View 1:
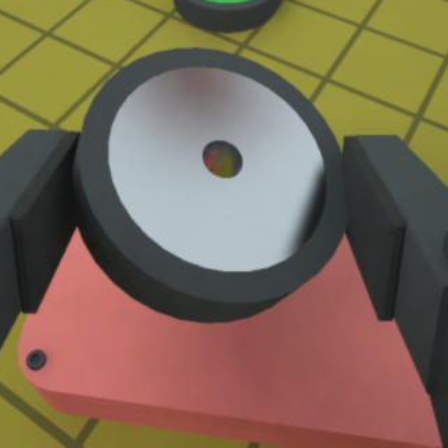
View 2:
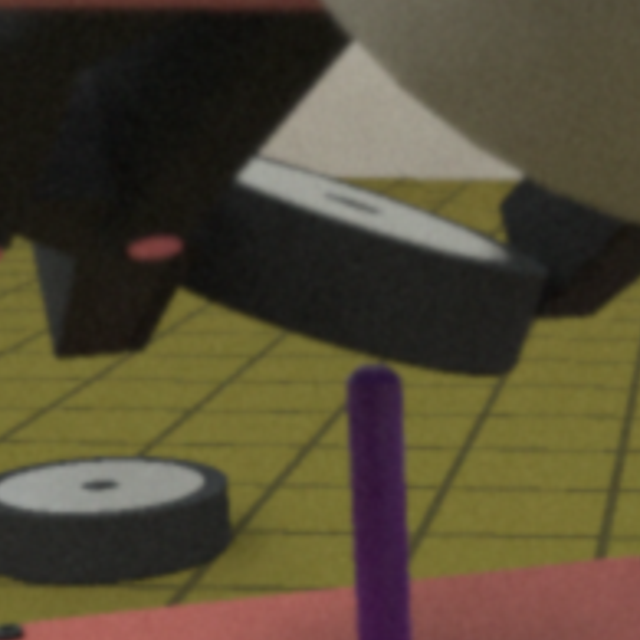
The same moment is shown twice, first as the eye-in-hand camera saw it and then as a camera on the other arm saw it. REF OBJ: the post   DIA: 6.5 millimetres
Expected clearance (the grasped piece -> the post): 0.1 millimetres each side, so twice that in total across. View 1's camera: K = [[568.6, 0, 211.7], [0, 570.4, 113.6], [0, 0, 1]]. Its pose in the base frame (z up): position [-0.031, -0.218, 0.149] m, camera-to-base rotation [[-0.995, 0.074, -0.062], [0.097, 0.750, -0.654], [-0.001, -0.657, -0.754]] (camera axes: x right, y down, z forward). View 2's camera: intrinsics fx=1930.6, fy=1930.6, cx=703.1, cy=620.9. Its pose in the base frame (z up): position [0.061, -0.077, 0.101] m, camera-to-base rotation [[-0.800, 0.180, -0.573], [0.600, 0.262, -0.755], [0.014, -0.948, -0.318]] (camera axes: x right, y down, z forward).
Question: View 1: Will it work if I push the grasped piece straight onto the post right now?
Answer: Not yet. Tilt the grasped piece's upper end 18 degrees left and 6 degrees farther from the camera, pivoting on its leading end. Shift the grasped piece 7.0 mm right and 3.5 mm farther from the camera. Then slide it straight on.
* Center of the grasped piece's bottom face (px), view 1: (201, 191)
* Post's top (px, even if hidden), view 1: (239, 199)
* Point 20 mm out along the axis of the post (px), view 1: (243, 132)
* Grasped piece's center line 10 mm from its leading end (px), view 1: (218, 165)
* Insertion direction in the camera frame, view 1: [0.00, 0.66, 0.75]
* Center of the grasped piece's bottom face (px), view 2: (321, 308)
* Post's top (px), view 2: (373, 367)
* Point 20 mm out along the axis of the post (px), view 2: (366, 191)
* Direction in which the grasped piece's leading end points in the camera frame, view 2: [-0.33, 0.91, 0.24]
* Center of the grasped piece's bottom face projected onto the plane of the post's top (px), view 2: (325, 377)
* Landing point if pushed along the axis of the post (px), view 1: (201, 215)
